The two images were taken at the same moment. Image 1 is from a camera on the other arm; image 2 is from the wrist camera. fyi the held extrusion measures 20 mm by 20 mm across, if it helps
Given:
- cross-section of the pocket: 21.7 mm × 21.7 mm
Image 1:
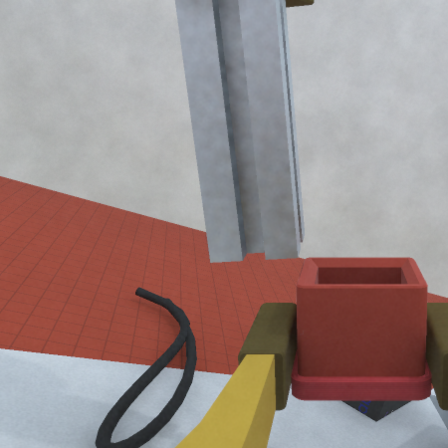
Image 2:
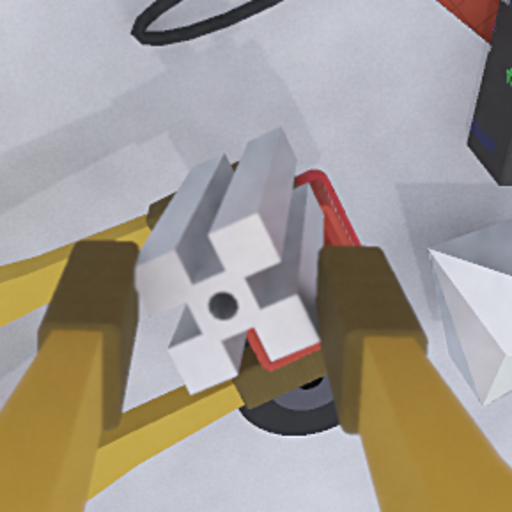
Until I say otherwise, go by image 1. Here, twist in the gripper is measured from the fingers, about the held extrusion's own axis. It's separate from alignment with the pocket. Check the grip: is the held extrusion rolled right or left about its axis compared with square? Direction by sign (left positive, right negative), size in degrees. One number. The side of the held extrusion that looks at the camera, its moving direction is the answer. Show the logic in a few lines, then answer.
Across its leading end, its midline runs from [219, 249] to [301, 245]
Square in the fingers, that would run from [228, 244] to [295, 251]
So it's rolled about 27° right
Answer: -27

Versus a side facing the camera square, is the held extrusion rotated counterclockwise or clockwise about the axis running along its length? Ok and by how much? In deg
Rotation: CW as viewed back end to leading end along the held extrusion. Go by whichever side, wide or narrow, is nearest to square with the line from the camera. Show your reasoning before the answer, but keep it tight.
Across its leading end, its midline runs from [219, 249] to [301, 245]
Square to the camera, that would run from [218, 251] to [301, 243]
So it's rolled about 10° clockwise
Answer: 10° clockwise

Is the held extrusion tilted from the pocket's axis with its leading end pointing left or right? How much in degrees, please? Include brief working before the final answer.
Leading end at [260, 247]
50 mm back along its center line: [237, 28]
If it were straight, that would be at [253, 30]
The difference has a component of 14.8 px left
At about 4.55 px/mm, that's 14.8 / 4.55 = 3.3 mm
Its back end leans asin(3.3 / 50) = 4° that way, so its leading end points right
Answer: 4° right

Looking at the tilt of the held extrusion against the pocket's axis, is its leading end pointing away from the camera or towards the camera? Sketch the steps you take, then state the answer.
If it were straight, the held extrusion would be seen about 78° from end-on
It's seen about 74° from end-on
Its back end leans 78 - 74 = 4° towards the camera, so its leading end points away from the camera
Answer: away

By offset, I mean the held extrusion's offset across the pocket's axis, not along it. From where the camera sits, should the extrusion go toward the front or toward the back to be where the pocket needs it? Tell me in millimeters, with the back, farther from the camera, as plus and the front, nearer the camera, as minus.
-3.9 mm
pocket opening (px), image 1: [360, 270]
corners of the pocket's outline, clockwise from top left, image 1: [317, 260], [401, 260], [410, 281], [313, 281]
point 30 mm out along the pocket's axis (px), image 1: [361, 143]
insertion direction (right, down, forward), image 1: [0.00, 0.98, 0.21]
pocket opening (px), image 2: [297, 289]
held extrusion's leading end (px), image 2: [257, 191]
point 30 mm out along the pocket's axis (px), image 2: [309, 344]
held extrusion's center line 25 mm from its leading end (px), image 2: [248, 223]
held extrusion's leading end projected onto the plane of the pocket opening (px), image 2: [256, 185]
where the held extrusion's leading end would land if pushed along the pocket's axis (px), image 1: [261, 267]
